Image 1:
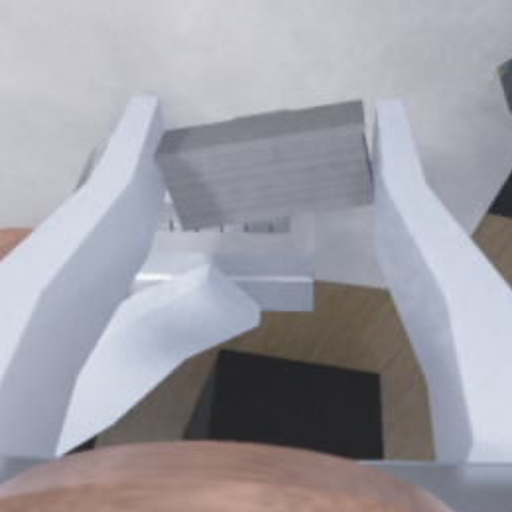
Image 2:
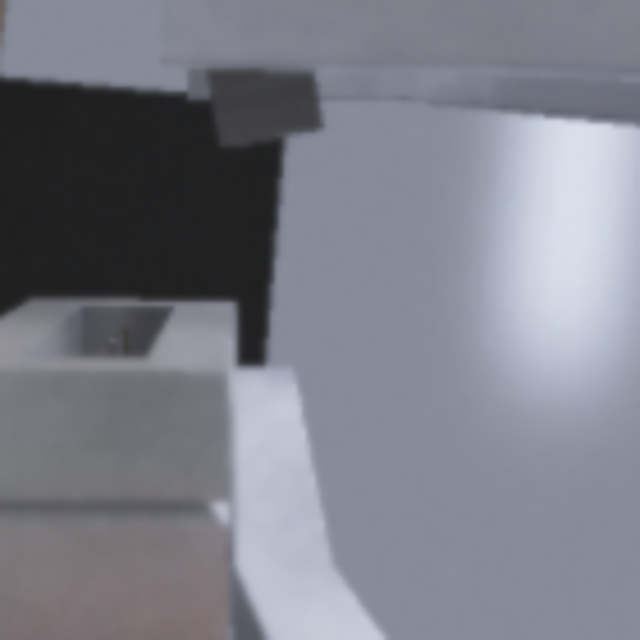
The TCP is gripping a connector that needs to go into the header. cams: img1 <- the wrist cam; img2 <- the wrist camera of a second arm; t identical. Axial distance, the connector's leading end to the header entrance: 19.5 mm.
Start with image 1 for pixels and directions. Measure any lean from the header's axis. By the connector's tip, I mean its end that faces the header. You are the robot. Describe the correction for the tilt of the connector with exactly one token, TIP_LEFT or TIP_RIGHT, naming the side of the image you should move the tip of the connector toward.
TIP_LEFT
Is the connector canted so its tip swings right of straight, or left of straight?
Right
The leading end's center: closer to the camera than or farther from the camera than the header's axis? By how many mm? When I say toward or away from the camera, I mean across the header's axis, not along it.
15.9 mm closer
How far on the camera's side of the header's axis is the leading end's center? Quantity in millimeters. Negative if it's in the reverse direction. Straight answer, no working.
15.9
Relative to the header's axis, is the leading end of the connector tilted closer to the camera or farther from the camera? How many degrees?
13 degrees closer
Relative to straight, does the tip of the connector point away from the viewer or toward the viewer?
toward
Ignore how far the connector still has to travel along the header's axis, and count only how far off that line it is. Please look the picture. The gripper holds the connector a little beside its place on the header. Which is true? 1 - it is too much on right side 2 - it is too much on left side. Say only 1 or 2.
1
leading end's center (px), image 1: [279, 205]
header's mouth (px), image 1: [207, 217]
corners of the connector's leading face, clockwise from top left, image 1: [192, 205], [373, 178], [375, 205], [183, 232]
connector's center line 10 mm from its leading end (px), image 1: [268, 165]
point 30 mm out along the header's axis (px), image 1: [194, 122]
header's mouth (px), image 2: [109, 328]
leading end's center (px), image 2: [265, 100]
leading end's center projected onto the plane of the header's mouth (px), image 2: [263, 308]
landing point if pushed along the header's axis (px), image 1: [282, 264]
